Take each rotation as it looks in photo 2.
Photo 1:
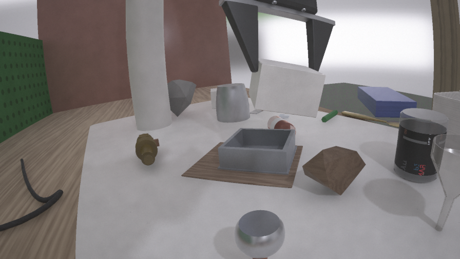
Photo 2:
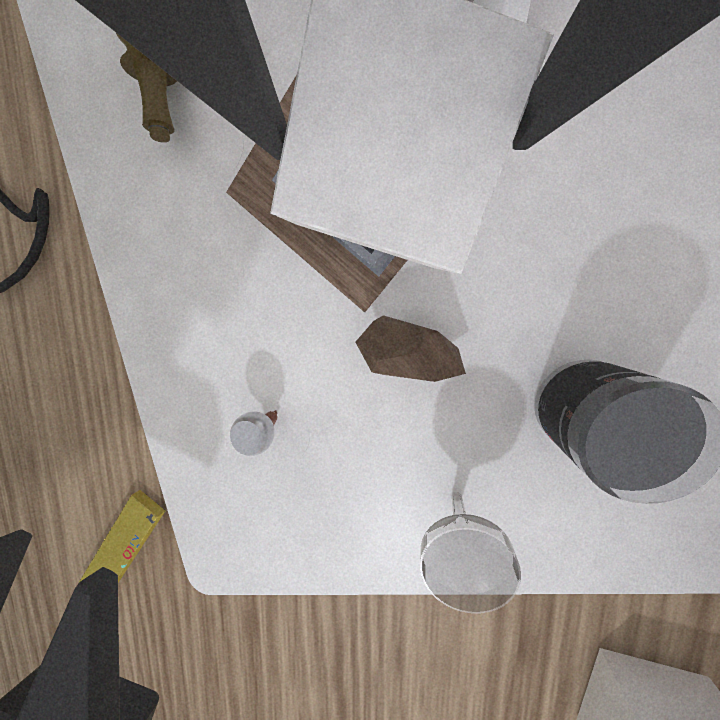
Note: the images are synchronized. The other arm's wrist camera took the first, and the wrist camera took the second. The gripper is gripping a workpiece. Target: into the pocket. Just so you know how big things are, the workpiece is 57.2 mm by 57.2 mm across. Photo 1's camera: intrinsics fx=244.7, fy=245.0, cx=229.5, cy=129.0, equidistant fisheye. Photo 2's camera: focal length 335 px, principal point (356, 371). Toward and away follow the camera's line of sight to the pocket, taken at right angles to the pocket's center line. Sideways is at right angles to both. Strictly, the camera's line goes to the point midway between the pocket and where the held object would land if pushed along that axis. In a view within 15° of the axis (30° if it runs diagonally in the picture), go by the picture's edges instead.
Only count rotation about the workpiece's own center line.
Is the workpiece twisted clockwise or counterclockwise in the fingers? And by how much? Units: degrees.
clockwise, 18.1 degrees
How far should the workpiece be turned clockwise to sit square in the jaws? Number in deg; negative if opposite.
-18.1
